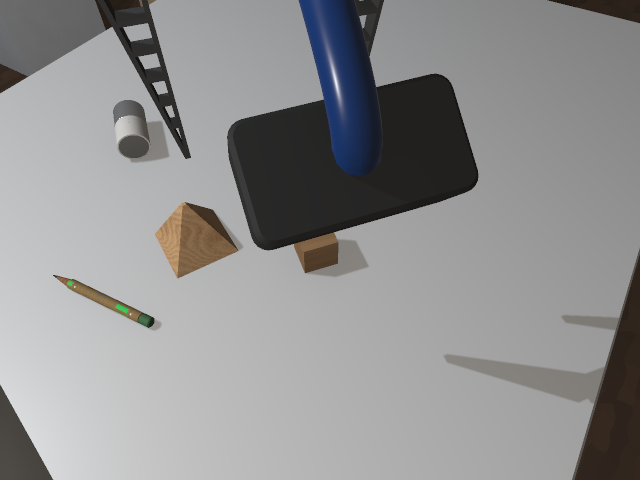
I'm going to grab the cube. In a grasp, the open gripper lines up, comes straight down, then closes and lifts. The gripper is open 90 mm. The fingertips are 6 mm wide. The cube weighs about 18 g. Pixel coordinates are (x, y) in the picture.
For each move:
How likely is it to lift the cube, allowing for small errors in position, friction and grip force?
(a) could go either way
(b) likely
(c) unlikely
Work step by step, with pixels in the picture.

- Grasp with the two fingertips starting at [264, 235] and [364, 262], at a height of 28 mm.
Way in: clear.
The fingers overlap it by 3 mm from their tips.
They meet a corner or a slope.
That's too steep for friction to hold.
Answer: c
